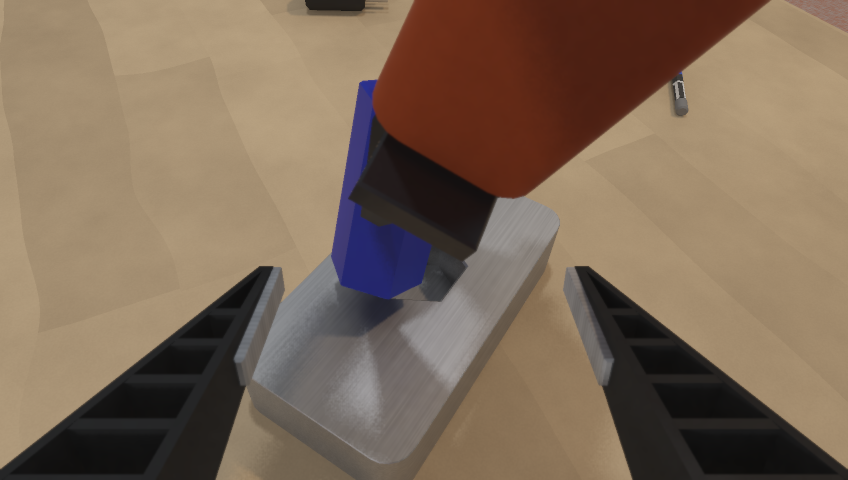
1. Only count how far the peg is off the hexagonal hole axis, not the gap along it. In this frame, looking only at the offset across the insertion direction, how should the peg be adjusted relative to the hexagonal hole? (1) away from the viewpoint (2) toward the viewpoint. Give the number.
1
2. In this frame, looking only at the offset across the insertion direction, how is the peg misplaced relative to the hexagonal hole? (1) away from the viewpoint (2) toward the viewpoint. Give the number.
2
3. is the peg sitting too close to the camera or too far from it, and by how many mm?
too close to the camera, 14 mm
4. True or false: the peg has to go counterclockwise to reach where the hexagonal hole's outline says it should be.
True.
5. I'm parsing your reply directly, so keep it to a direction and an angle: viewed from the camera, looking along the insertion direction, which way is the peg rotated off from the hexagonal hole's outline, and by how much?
clockwise 11°
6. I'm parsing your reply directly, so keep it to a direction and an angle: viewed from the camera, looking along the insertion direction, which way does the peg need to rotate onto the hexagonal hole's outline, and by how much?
counterclockwise 11°
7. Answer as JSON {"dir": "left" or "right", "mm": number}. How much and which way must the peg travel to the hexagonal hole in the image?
{"dir": "right", "mm": 15}
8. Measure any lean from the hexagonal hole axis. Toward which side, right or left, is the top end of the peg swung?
right
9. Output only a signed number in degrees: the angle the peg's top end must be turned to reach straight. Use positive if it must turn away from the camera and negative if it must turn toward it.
-17
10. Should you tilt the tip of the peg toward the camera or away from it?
away
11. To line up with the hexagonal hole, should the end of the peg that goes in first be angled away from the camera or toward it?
away
